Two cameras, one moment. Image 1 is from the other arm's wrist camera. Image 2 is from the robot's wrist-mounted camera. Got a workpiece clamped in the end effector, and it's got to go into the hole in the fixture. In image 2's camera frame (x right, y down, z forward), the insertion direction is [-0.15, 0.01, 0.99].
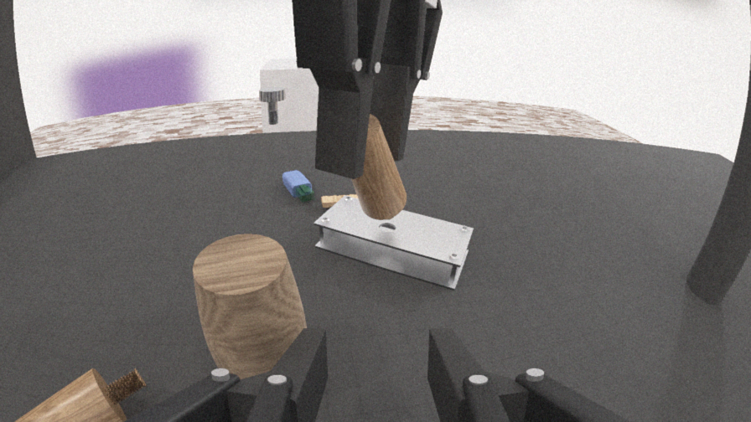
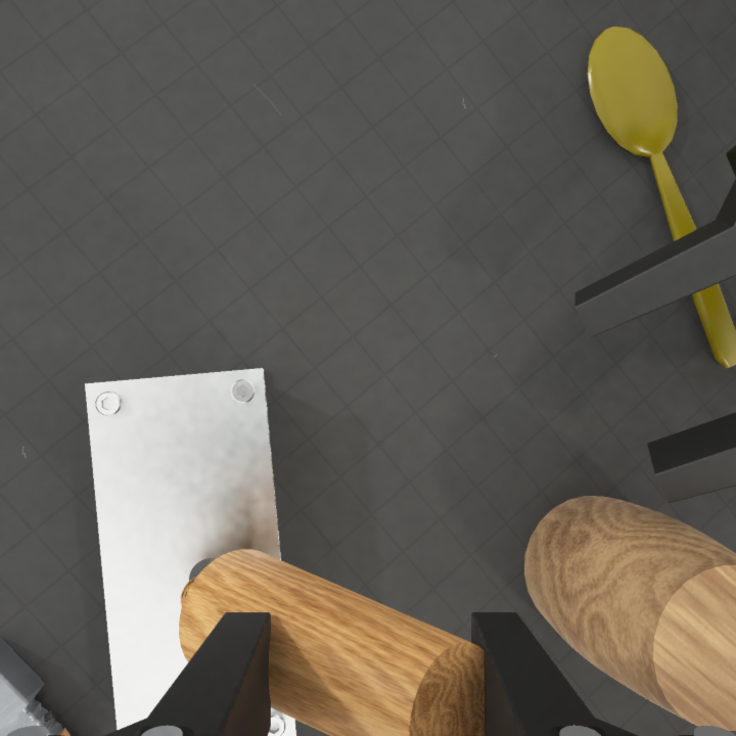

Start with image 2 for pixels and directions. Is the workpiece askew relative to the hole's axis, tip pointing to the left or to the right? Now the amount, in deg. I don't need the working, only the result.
32° left
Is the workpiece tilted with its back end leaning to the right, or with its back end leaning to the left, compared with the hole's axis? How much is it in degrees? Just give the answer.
32° right
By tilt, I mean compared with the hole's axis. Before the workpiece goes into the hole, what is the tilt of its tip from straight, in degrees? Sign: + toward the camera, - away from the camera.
-13°
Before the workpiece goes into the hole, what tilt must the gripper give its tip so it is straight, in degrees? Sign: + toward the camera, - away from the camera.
+13°
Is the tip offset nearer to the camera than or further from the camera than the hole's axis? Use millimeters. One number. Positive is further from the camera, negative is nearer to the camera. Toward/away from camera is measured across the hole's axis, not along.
1.7
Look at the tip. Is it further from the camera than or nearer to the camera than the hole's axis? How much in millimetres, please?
1.7 mm further
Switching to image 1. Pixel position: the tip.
[388, 213]
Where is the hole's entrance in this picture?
[387, 227]
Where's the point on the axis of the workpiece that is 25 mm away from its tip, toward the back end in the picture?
[381, 193]
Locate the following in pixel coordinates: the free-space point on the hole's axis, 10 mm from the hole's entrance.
[388, 214]
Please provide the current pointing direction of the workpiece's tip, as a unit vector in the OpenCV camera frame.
[0.19, 0.48, 0.86]
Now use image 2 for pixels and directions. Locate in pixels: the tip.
[197, 596]
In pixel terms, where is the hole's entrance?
[210, 579]
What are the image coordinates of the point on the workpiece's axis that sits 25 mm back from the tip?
[253, 620]
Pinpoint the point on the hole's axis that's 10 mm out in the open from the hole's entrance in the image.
[207, 592]
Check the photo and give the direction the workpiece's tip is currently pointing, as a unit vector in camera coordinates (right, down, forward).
[-0.67, 0.03, 0.74]
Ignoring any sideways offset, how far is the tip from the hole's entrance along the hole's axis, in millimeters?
9.1 mm
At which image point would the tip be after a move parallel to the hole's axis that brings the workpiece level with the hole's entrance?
[201, 584]
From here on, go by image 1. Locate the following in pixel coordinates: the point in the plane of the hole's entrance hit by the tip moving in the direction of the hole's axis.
[387, 225]
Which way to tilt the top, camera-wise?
Away from the camera.
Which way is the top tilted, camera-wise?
Toward the camera.
